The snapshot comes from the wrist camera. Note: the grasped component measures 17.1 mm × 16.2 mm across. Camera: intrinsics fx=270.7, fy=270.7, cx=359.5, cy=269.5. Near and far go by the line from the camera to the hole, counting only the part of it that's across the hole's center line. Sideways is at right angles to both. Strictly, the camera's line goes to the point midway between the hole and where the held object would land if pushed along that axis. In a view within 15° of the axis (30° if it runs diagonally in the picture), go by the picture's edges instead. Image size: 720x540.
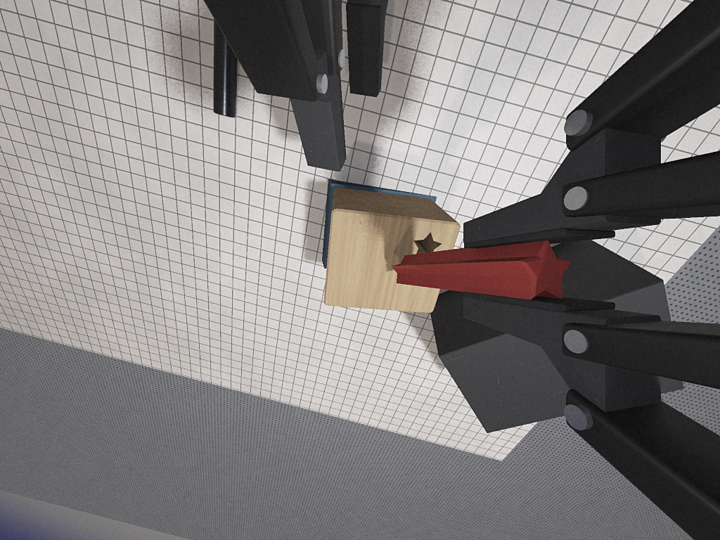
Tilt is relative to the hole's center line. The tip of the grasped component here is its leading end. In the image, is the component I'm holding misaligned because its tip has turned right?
No

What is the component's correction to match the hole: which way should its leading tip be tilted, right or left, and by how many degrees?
Right, 24 degrees

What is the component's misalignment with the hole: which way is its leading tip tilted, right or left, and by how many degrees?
Left, 24 degrees

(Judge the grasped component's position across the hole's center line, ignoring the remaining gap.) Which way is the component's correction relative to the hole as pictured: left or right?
Right

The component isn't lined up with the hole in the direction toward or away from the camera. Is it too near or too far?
Too far

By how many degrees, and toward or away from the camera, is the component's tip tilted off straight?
19 degrees, away from the camera.

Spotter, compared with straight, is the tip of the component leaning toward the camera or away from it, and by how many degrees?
Away from the camera, 19°
